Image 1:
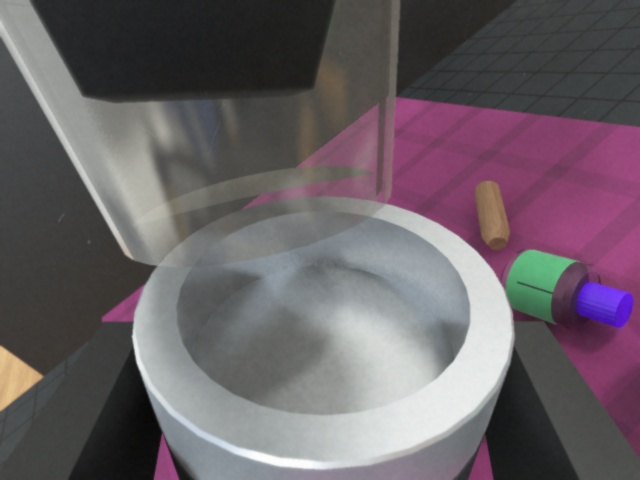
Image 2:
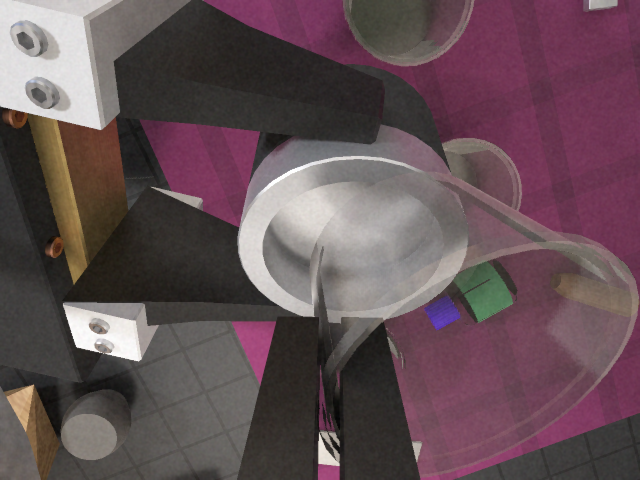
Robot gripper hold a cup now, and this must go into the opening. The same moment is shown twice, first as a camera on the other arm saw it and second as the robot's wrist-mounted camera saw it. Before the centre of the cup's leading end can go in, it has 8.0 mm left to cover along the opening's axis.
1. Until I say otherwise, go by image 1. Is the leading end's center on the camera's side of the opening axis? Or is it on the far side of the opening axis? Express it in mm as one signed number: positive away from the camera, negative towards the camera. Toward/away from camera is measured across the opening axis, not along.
8.0

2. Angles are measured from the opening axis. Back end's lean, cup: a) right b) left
b

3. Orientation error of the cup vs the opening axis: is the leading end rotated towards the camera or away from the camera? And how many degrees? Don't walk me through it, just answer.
towards, 15°

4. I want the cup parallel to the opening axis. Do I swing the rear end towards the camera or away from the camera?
towards
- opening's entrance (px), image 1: [323, 288]
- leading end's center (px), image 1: [258, 207]
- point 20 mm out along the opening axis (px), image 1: [323, 149]
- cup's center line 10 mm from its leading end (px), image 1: [241, 133]
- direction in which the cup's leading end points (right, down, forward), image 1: [0.17, 0.92, 0.37]
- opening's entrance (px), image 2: [352, 254]
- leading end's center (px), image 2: [401, 257]
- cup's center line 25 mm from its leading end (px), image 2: [468, 359]
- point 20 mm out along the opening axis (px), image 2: [356, 333]
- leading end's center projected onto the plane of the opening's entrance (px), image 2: [397, 229]
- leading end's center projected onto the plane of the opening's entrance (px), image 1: [263, 254]

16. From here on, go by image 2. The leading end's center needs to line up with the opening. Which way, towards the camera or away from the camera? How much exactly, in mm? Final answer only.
away, 6.0 mm

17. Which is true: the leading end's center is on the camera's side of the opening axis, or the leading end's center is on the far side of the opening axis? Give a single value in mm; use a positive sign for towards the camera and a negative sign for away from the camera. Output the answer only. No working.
6.0
